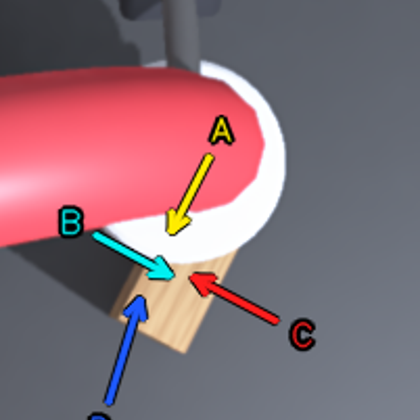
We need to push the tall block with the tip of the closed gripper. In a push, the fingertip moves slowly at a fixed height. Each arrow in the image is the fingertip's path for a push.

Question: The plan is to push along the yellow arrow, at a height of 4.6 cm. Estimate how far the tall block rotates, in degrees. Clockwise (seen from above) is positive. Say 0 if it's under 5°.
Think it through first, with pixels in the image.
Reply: The push goes from (209, 157) to (171, 230).
In the image, it goes mostly down.
The center of mass is at (171, 281).
The push's line passes left of the center of mass.
Pushing down, left of the center of mass, turns it counterclockwise.
Answer: -19
